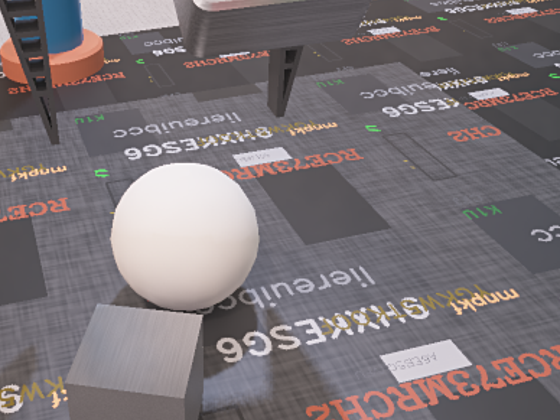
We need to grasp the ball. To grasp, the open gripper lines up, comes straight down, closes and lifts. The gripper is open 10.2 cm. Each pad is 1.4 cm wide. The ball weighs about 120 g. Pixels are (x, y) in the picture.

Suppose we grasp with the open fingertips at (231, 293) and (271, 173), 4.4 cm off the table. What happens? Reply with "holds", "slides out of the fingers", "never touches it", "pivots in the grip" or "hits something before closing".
slides out of the fingers
